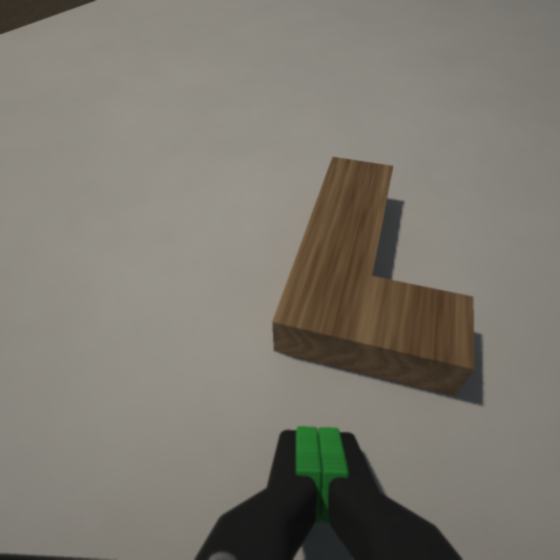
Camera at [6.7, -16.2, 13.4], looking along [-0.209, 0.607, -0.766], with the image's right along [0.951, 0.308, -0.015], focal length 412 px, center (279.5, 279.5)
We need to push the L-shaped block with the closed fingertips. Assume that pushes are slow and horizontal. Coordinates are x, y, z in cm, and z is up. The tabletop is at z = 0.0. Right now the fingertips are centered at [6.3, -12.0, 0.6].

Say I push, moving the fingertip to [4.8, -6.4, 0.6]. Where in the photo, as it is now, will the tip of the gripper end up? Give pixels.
[316, 295]

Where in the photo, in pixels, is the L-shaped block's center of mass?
[357, 267]

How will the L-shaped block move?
It slides, and turns clockwise by about 5° (seen from above).
